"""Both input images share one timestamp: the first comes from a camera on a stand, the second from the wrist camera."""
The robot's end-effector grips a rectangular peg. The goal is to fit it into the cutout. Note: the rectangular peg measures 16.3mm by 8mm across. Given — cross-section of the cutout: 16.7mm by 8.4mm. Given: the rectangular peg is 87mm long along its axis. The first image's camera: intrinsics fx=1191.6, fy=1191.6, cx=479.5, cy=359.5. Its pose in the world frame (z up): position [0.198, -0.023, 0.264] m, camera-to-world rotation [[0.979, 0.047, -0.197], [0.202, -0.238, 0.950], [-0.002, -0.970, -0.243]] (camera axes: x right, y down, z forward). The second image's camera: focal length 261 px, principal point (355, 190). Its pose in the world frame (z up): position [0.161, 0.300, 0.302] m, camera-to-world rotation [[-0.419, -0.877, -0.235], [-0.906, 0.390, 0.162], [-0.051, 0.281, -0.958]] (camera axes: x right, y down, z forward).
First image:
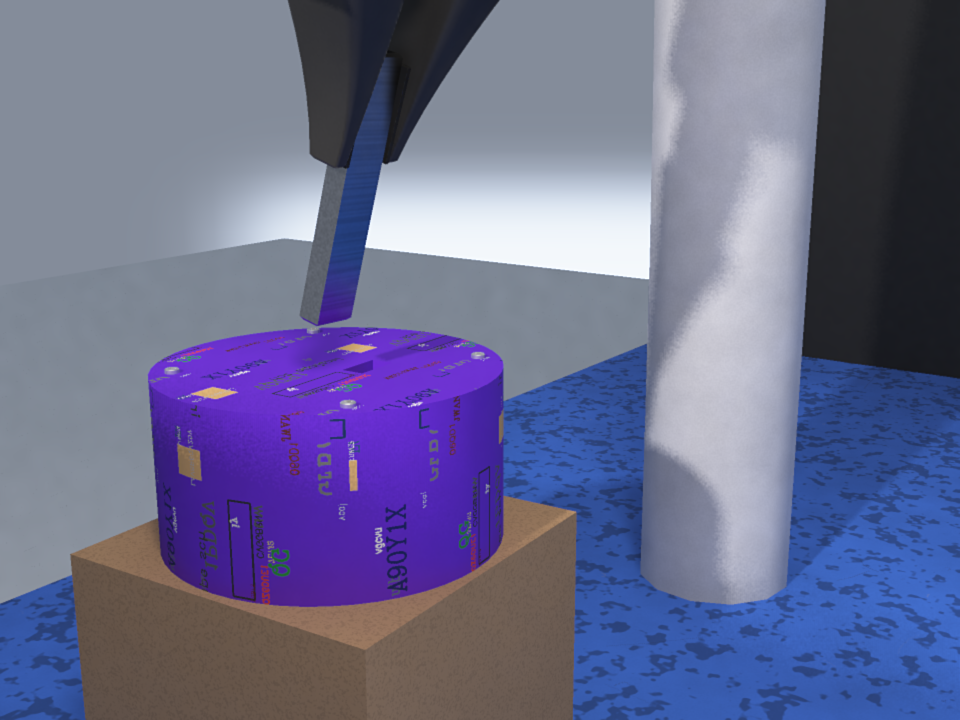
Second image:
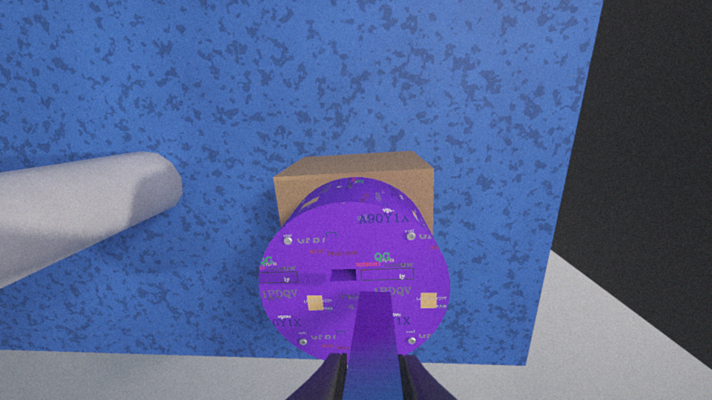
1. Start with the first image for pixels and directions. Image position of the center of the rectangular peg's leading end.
(325, 319)
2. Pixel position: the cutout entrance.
(367, 366)
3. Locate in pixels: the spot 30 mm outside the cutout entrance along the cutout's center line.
(365, 279)
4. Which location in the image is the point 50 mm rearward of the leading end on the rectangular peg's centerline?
(353, 170)
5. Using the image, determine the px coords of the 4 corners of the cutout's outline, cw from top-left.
(342, 370), (372, 359), (392, 362), (362, 373)
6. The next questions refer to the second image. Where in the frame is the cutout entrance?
(342, 275)
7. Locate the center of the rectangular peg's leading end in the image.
(375, 298)
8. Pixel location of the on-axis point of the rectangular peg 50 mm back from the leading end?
(373, 361)
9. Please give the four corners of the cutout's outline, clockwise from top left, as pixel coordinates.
(328, 269), (355, 268), (356, 280), (329, 281)
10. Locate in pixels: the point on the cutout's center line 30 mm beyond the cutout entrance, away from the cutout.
(336, 310)
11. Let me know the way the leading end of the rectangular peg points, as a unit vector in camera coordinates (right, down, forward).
[0.09, -0.03, 1.00]
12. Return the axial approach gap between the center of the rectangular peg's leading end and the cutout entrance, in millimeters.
19.6 mm
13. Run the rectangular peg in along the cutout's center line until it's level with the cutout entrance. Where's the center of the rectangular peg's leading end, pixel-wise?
(374, 276)
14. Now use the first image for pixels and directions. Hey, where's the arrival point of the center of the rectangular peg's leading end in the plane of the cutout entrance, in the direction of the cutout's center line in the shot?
(327, 378)
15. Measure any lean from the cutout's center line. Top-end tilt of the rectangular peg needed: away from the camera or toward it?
The top end needs tilting 9° away from the camera.
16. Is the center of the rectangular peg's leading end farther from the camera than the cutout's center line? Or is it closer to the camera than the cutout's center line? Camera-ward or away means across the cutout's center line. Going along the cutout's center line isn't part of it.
closer
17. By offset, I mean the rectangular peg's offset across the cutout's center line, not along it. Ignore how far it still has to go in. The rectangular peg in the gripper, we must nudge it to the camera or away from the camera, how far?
Away from the camera, 14.0 mm.
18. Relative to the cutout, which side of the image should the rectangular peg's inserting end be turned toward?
Right
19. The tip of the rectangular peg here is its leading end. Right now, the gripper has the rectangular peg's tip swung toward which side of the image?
Left
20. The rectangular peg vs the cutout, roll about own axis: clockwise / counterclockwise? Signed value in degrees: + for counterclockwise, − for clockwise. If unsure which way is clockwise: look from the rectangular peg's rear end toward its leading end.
-2
